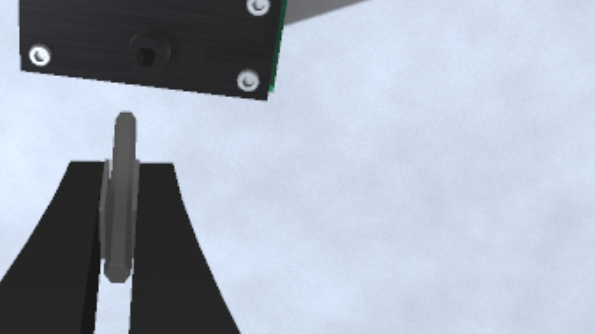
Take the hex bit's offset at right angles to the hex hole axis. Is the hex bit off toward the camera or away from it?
away
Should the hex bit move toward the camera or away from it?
toward
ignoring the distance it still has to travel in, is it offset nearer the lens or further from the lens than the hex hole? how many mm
further from the lens, 4.0 mm
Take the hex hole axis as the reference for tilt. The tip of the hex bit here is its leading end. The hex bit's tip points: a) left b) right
a
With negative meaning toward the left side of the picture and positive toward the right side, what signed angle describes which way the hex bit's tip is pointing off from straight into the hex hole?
-8°
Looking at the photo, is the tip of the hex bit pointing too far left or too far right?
It's pointing too far left.
